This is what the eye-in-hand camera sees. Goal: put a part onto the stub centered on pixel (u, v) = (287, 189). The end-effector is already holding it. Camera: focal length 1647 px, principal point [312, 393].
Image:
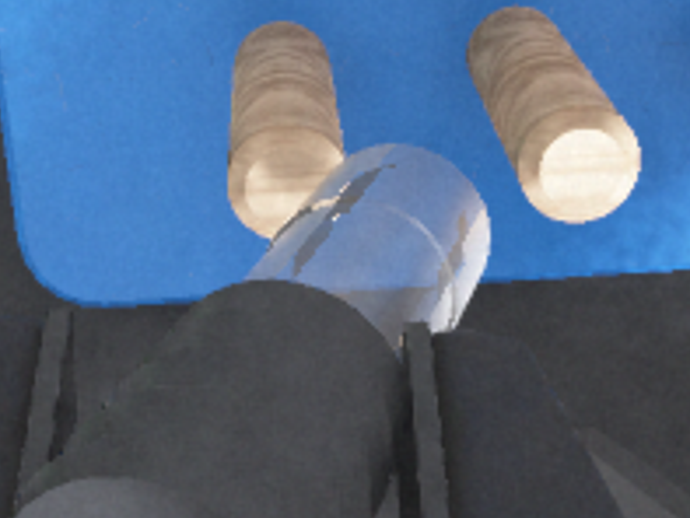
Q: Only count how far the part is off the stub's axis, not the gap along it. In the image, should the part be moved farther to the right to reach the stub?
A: No
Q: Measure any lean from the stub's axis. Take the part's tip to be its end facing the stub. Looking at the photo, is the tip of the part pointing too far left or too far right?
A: It's pointing too far right.
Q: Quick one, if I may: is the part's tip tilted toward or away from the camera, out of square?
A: Away
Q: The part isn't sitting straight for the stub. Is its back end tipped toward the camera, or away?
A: Toward
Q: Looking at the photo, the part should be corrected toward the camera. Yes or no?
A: Yes
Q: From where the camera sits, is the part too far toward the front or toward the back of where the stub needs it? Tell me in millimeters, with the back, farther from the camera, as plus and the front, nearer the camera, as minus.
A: +2.4 mm
